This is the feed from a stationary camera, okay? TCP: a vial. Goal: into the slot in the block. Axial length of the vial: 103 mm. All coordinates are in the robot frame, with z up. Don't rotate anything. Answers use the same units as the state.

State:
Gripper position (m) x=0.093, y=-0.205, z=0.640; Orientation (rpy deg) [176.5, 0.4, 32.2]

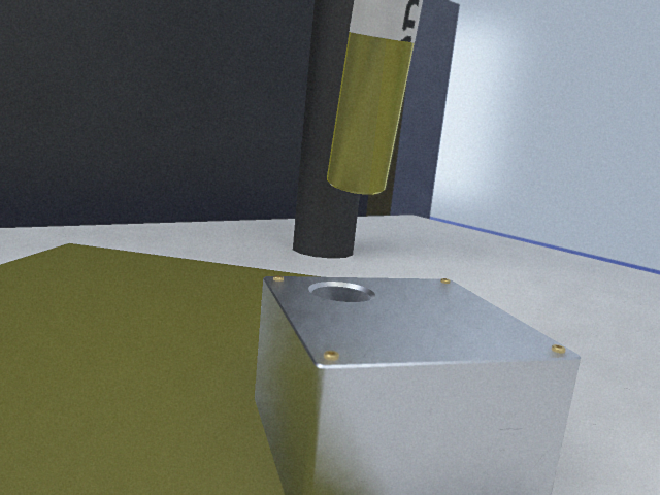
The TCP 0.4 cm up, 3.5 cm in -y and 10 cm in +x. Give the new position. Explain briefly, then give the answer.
Now at x=0.093, y=-0.205, z=0.640
Move by x=0.100, y=-0.035, z=0.004
x: 0.093 + 0.100 = 0.193
y: -0.205 - 0.035 = -0.240
z: 0.640 + 0.004 = 0.644
So: x=0.193, y=-0.240, z=0.644
